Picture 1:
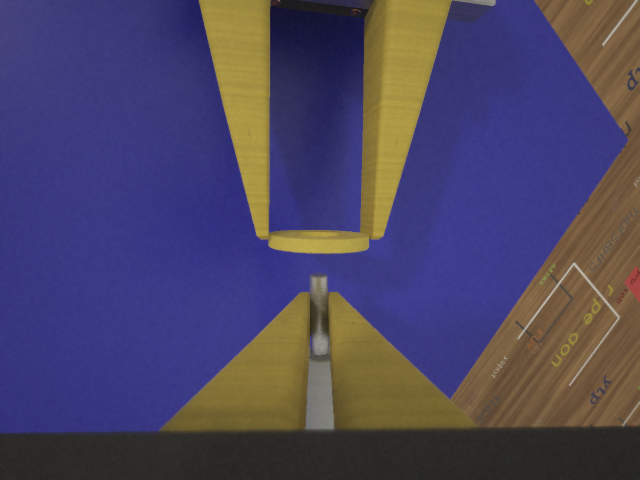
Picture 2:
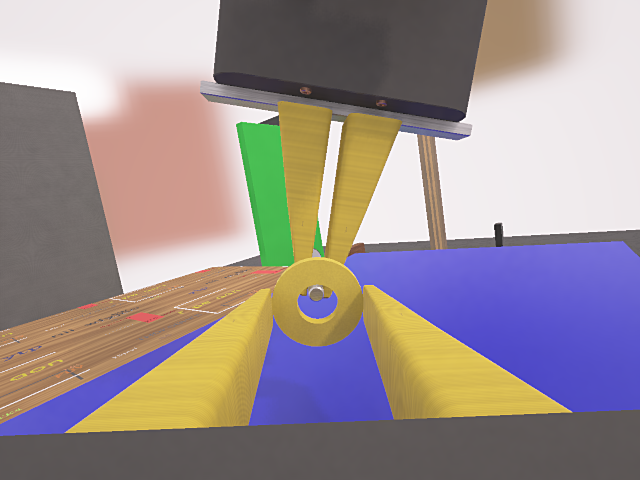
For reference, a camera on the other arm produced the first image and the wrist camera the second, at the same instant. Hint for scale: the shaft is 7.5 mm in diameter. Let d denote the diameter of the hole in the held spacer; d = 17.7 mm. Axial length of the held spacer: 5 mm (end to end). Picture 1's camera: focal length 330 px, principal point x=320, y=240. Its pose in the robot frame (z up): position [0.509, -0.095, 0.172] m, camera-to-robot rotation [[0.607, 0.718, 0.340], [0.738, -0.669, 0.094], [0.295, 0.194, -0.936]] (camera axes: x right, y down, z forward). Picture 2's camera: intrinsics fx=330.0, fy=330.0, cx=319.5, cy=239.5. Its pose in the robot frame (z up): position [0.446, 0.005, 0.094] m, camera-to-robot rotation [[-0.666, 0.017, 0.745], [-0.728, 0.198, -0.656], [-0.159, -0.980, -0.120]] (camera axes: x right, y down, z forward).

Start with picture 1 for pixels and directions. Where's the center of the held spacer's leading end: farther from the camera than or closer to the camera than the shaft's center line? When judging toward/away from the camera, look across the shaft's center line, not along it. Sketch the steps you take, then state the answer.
Picture 1: leading end at x=318, y=246, shaft at x=318, y=274
Picture 2: leading end at x=317, y=300, shaft at x=316, y=294
Let g be the gap along the axis, d the offset away from picture 1's camera, and s the offset to the right in picture 1
s ≈ 0.3 mm
In picture 1 it looks 11.2 mm out along the axis: 0.97 g + 0.25 d = 11.2
In picture 2 it looks 2.4 mm out along the axis: 0.33 g + 0.91 d - 0.26 s = 2.4
Solving: g = 12.0 mm, d = -1.6 mm
Answer: closer
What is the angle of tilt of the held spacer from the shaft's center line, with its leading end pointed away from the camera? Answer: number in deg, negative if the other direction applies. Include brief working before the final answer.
If it were straight, the held spacer would be seen about 80° from end-on
It's seen about 82° from end-on
Its rear end leans 82 - 80 = 2° farther from the camera, so its leading end points closer to the camera
Answer: -2
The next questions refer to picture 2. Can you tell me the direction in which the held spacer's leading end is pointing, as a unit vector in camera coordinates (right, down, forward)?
[-0.02, -0.20, 0.98]
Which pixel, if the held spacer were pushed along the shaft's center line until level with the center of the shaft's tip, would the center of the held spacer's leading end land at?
x=316, y=291
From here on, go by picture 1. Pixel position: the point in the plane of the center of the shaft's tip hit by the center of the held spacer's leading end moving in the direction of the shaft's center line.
x=319, y=275
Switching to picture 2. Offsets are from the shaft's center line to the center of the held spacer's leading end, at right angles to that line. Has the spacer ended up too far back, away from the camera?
No
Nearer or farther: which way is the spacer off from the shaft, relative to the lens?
Nearer
